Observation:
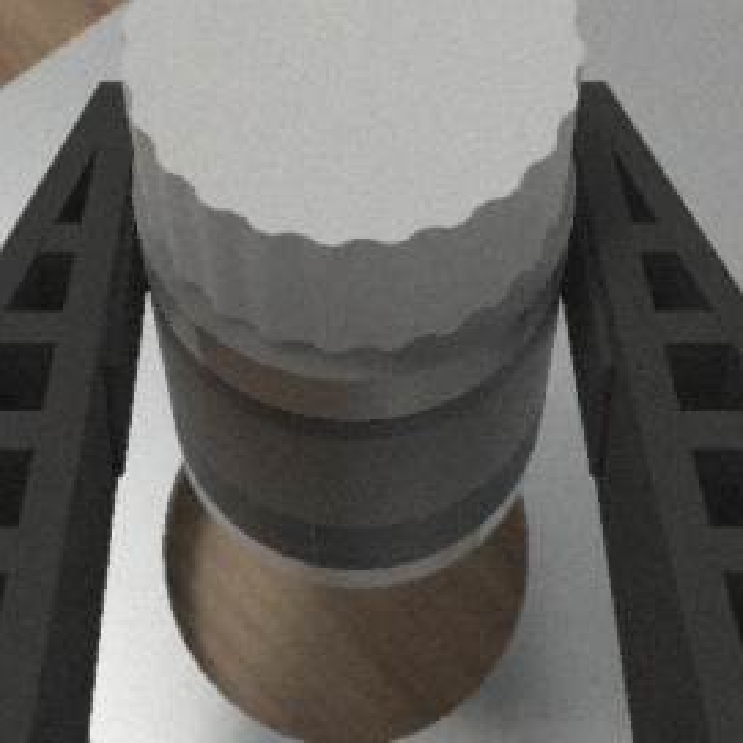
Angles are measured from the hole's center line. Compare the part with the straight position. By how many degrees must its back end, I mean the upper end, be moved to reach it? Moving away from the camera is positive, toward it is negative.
-4°

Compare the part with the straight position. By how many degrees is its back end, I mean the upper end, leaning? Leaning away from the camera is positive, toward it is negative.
+4°

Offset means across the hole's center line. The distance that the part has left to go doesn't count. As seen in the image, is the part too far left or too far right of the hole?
Too far right

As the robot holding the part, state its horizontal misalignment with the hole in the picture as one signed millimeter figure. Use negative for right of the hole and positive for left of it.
-0.8 mm

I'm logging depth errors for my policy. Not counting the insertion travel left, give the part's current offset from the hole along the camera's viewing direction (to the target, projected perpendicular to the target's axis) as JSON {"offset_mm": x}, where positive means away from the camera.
{"offset_mm": 2.6}

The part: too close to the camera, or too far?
Too far

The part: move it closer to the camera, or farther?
Closer
